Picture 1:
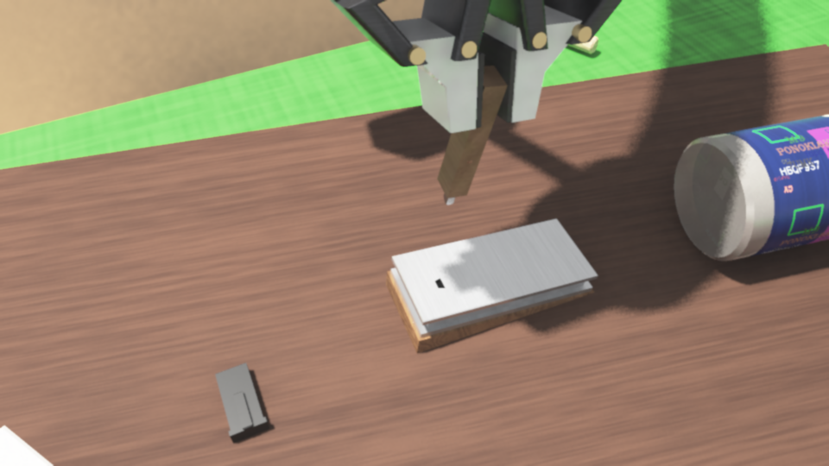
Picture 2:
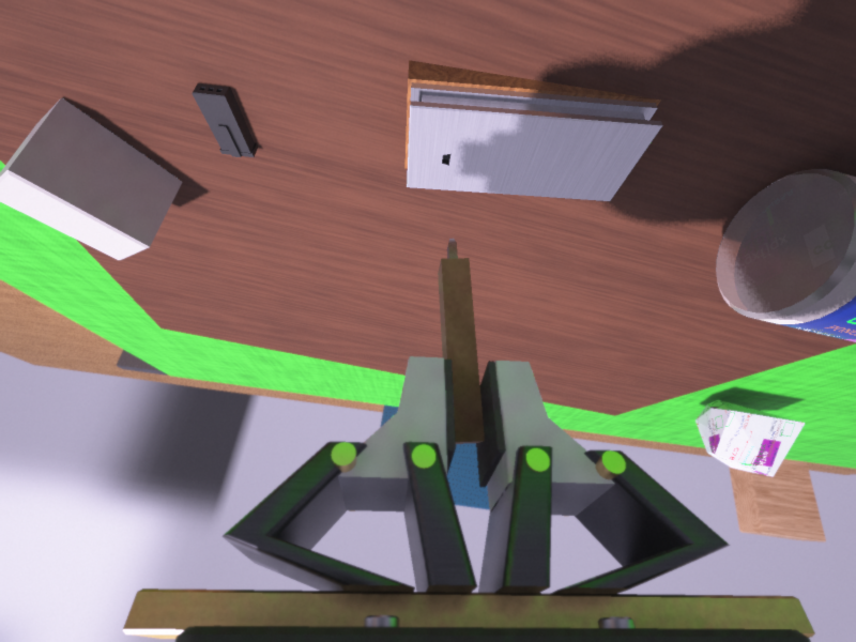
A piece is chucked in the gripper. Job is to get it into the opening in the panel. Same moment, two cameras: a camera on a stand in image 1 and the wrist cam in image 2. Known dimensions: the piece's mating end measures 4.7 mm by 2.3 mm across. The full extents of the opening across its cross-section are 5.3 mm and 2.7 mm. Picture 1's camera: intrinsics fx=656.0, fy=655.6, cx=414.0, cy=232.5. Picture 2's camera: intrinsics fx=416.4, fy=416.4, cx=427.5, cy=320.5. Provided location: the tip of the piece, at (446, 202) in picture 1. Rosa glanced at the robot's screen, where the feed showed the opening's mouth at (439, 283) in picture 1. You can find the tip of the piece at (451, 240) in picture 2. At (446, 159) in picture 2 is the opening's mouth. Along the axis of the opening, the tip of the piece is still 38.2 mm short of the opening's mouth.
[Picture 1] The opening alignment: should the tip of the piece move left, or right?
Right
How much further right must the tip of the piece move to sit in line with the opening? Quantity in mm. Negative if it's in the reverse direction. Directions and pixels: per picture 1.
2.8
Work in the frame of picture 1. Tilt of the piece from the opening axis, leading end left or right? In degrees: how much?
Left, 6°
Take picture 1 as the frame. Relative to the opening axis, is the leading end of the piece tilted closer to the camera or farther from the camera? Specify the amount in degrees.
Farther, 3°
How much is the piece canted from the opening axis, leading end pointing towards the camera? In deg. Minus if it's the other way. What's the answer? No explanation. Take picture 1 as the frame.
-3
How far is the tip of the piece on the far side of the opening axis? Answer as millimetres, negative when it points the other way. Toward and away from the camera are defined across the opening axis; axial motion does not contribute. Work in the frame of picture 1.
6.2
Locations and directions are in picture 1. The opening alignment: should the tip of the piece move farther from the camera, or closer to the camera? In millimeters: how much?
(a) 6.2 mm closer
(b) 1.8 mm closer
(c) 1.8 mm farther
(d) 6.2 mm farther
a
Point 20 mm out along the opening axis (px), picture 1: (445, 250)
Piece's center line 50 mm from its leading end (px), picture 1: (483, 93)
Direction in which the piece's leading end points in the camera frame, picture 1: [-0.19, 0.63, 0.75]
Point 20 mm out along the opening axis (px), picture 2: (445, 205)
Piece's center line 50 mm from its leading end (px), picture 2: (463, 416)
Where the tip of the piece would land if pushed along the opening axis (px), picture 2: (450, 143)
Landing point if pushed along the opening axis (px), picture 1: (434, 270)
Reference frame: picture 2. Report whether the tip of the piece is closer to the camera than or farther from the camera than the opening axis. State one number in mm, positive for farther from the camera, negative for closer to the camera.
-6.6
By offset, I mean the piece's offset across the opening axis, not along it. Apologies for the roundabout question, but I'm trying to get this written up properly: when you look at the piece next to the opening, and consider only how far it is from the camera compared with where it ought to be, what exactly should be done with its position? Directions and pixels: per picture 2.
Move it farther from the camera
